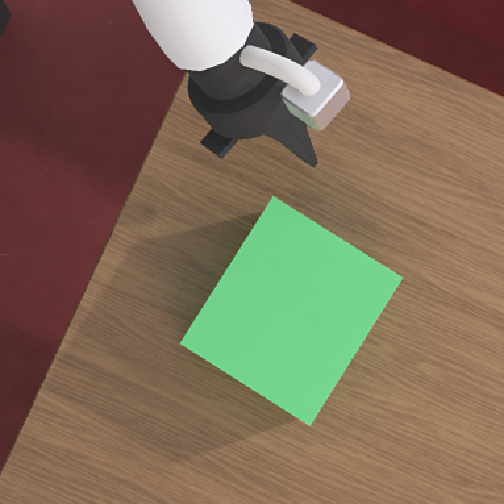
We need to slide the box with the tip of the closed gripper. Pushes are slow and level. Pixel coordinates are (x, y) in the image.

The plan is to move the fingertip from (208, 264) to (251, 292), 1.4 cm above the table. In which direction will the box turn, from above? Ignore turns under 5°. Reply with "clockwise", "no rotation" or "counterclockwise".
no rotation
